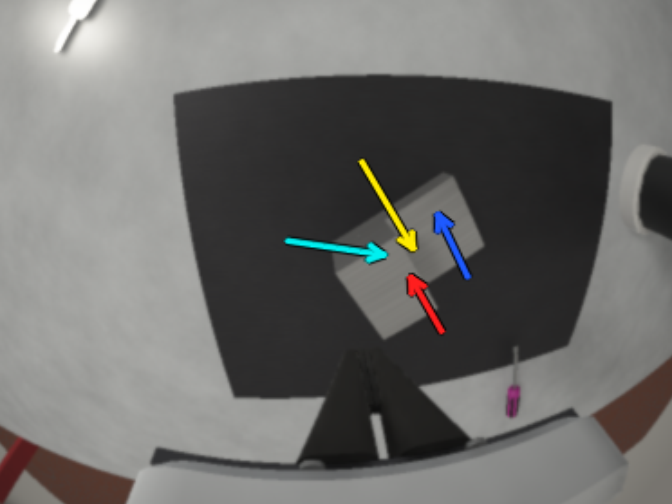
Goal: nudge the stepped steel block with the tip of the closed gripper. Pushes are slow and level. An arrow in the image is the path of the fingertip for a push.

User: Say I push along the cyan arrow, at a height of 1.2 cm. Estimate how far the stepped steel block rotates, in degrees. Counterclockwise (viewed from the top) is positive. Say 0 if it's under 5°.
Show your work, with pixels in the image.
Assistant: The push goes from (287, 240) to (383, 254).
In the image, it goes mostly right.
The center of mass is at (400, 259).
The push's line passes through the center of mass.
Pushing right, through the center of mass, slides it with almost no turn.
Answer: 0
